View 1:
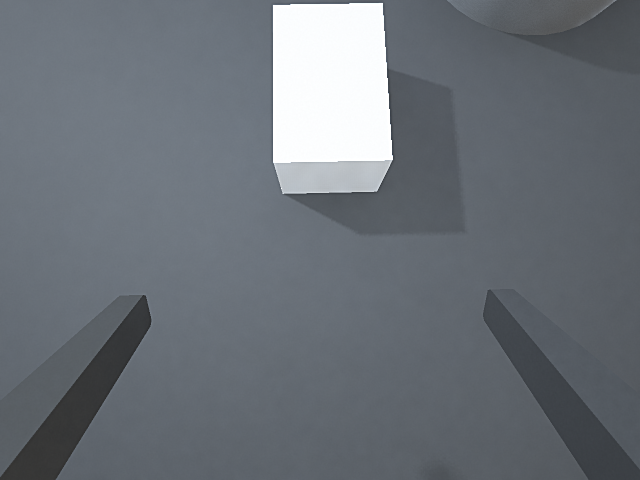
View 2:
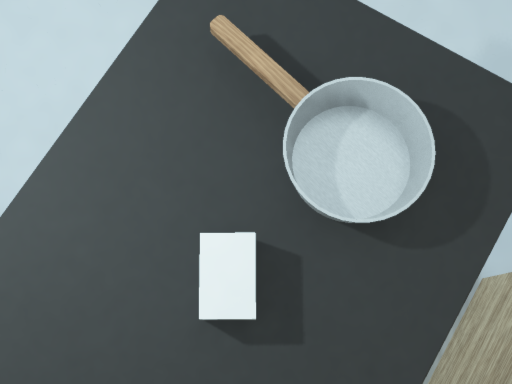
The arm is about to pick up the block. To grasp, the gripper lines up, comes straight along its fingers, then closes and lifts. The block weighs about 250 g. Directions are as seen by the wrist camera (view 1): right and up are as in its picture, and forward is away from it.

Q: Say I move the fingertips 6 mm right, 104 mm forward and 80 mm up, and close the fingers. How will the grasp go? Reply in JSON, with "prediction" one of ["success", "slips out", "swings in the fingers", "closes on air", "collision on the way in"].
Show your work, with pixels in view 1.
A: Open fingertips: (239, 137) and (416, 135)
Their height above the table: 28 mm
Way in: clear.
The fingers overlap it by 32 mm from their tips.
Width at the pads: 59 mm
Once gripped, the pads press on it head-on.
Weight: about 250 g
Center of mass: (328, 105)
The pads can hold that.
Answer: {"prediction": "success"}

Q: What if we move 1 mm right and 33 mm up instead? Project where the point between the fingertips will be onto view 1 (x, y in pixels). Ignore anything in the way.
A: (320, 197)

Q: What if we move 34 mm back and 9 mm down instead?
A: (316, 376)

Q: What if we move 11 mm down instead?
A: (317, 340)

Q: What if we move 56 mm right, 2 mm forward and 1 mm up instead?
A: (498, 300)

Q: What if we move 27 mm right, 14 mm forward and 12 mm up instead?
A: (396, 261)

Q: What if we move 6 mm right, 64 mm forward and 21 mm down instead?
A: (331, 327)

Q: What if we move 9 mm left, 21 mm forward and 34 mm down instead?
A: (293, 388)
